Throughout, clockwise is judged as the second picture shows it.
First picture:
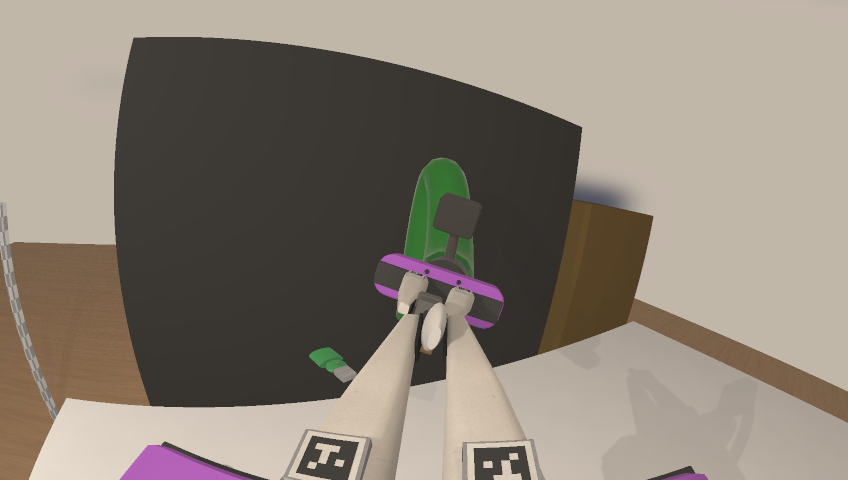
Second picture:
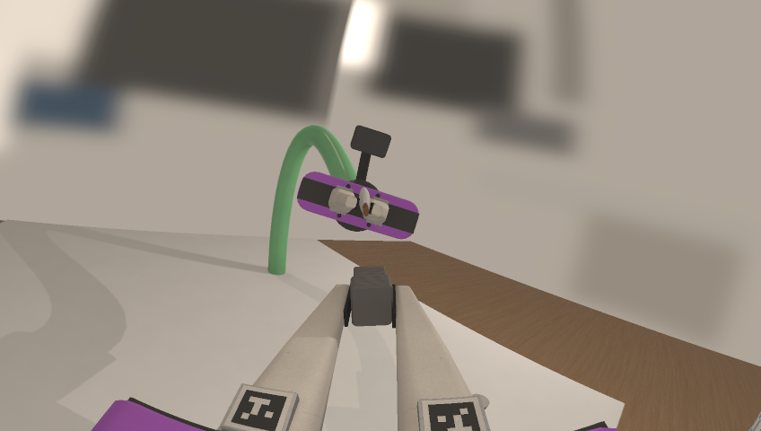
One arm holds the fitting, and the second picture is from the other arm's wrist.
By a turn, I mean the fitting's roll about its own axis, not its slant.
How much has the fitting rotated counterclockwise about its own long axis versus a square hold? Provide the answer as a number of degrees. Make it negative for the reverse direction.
+20
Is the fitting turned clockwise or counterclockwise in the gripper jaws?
counterclockwise
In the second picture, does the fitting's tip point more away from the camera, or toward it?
toward
